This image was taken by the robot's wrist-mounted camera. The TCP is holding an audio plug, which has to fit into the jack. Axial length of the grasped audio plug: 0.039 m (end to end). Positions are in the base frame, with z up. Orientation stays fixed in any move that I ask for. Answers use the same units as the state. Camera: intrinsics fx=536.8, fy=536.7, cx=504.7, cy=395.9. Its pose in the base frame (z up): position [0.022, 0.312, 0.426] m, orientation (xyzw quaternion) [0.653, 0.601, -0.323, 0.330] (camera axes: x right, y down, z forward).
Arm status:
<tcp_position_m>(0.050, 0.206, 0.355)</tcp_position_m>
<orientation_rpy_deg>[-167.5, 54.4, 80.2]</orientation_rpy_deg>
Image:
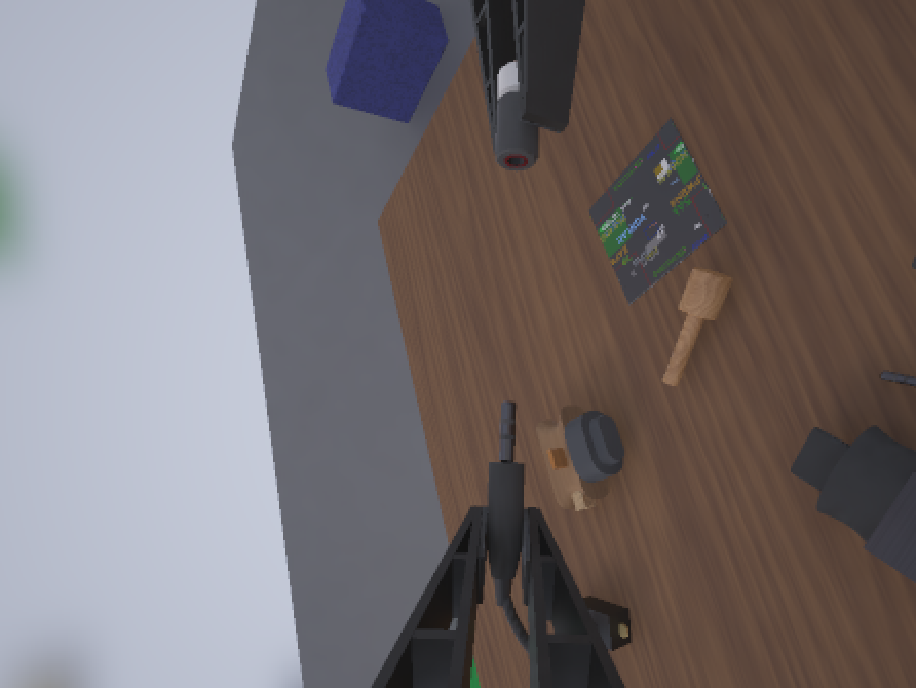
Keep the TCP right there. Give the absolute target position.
(0.050, 0.206, 0.355)
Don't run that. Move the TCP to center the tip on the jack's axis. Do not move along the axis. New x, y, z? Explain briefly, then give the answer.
Now at (0.050, 0.206, 0.355)
Move by (0.000, -0.003, -0.002)
x: 0.050 + 0.000 = 0.050
y: 0.206 - 0.003 = 0.203
z: 0.355 - 0.002 = 0.353
Final answer: (0.050, 0.203, 0.353)
